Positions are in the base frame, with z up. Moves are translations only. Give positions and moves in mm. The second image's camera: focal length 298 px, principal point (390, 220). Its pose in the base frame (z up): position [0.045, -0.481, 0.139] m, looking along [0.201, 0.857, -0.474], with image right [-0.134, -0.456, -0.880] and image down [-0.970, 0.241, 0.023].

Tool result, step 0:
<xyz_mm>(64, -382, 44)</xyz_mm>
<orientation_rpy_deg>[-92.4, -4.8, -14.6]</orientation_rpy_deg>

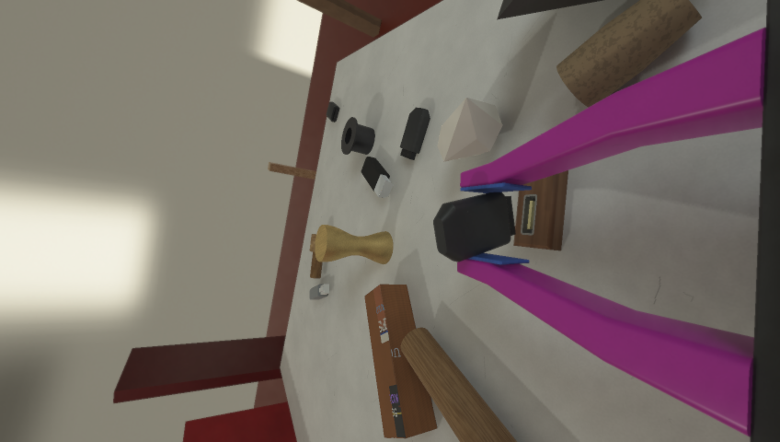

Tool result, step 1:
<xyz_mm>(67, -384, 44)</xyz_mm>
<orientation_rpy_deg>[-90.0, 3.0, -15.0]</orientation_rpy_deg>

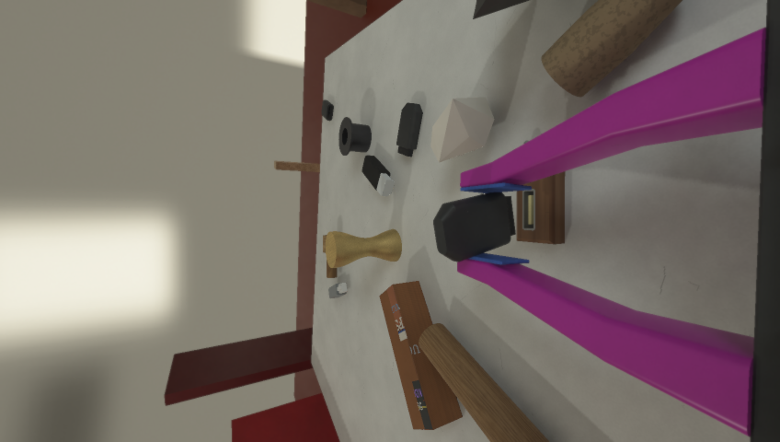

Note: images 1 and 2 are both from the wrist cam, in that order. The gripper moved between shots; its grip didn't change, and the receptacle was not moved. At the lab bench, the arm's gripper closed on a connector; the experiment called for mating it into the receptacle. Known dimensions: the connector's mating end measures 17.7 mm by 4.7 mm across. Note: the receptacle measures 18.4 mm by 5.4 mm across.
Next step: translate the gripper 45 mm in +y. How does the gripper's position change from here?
(0, 45, 0)
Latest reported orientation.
[-90.0, 3.0, -15.0]
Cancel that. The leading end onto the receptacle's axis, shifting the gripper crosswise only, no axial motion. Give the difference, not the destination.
(3, 2, 0)
